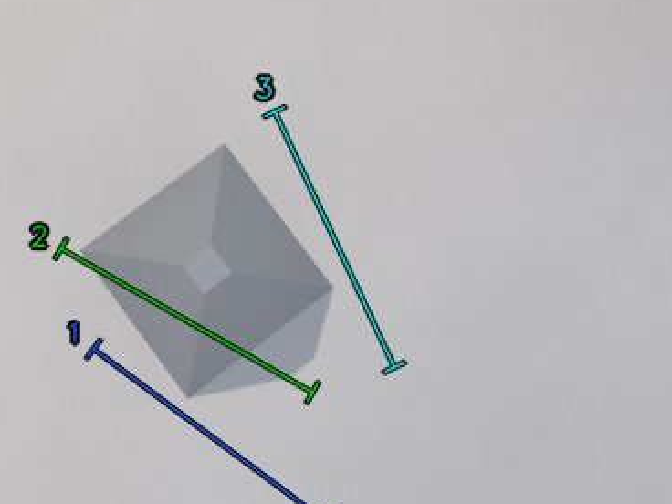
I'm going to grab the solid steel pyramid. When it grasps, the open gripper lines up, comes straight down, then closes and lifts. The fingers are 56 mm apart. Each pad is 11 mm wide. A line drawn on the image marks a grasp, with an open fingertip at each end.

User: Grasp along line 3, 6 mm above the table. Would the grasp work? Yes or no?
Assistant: No
